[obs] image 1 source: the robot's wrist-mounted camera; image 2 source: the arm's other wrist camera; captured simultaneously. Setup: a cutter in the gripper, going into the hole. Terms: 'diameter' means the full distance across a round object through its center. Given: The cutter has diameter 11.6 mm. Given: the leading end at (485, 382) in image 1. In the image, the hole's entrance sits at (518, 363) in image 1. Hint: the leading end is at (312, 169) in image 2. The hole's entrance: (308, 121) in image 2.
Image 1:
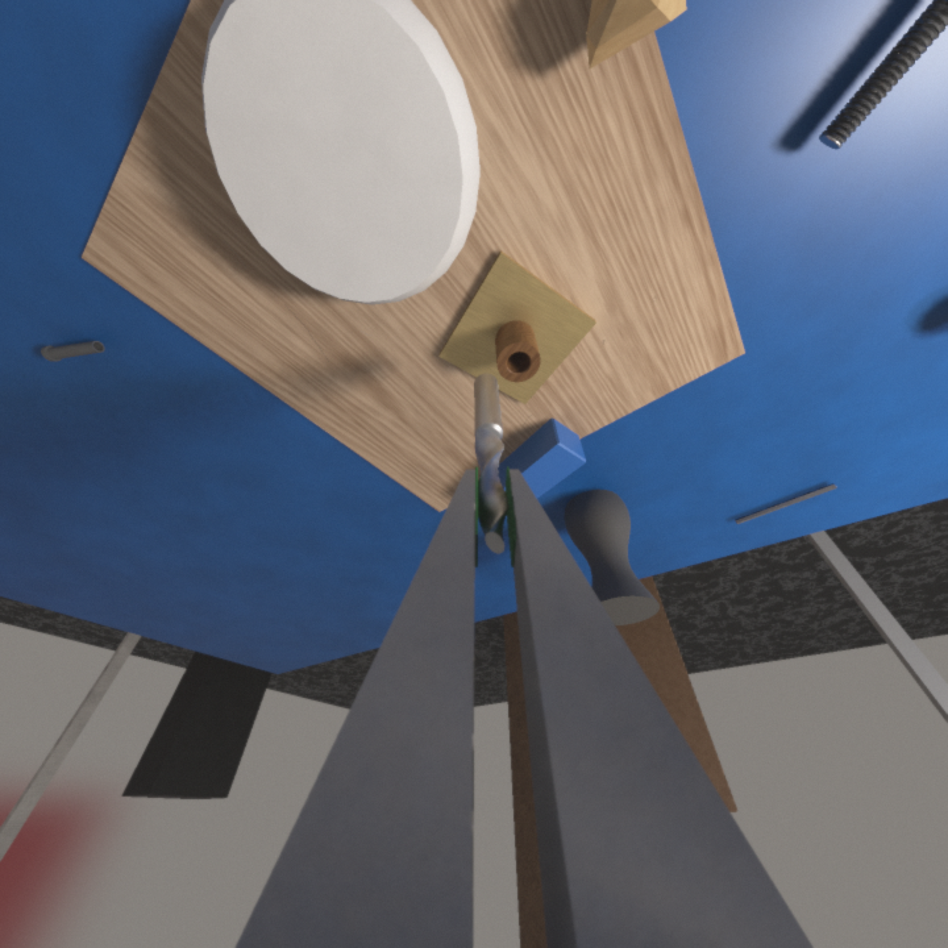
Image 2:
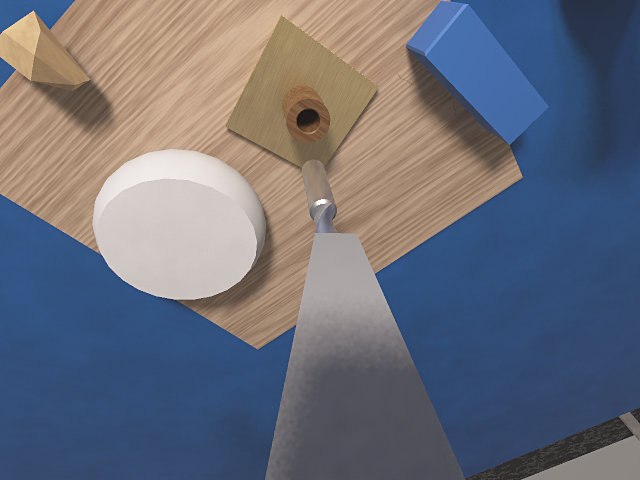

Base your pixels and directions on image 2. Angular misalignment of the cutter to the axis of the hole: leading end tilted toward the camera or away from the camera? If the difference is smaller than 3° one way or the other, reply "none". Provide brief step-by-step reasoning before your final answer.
If it were straight, the cutter would be seen about 27° from end-on
It's seen about 25° from end-on
Its tail end leans 27 - 25 = 2° toward the camera, so its leading end points away from the camera
Answer: none

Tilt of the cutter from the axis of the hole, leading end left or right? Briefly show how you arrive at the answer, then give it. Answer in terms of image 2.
Leading end at (312, 169)
50 mm back along its center line: (326, 222)
If it were straight, that would be at (331, 223)
The difference has a component of 4.8 px left
At about 2.5 px/mm, that's 4.8 / 2.5 = 1.9 mm
Its tail end leans asin(1.9 / 50) = 2° that way, so its leading end points right
Answer: Right

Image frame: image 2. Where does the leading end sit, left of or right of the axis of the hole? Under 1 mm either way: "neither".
Left

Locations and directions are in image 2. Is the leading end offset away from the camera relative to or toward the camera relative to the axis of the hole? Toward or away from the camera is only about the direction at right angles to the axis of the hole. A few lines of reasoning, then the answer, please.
Image 2: leading end at (312, 169), hole at (308, 121)
Image 1: leading end at (485, 382), hole at (518, 363)
Let g be the gap along the axis, d the offset away from image 2's camera, and s the offset to the right in image 2
s ≈ -6.7 mm
In image 2 it looks 22.0 mm out along the axis: 0.34 g + 0.94 d + 0.05 s = 22.0
In image 1 it looks 6.2 mm out along the axis: 0.5 g + 0.12 d + 0.86 s = 6.2
Solving: g = 20.0 mm, d = 16.5 mm
Answer: Away

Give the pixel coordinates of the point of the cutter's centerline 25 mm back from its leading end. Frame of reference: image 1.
(487, 411)

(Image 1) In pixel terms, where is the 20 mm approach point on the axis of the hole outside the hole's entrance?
(521, 383)

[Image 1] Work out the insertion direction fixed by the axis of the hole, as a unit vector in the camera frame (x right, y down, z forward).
[0.00, -0.72, 0.70]

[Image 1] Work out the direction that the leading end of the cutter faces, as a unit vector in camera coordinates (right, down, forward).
[-0.01, -0.68, 0.73]

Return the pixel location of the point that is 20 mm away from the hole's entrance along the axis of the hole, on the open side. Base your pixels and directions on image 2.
(314, 135)

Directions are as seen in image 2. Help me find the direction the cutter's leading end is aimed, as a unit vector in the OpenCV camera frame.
[-0.12, -0.58, 0.80]

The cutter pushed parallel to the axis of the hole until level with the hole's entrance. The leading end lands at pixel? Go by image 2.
(307, 153)

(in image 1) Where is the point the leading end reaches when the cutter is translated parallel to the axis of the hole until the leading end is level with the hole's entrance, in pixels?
(485, 362)
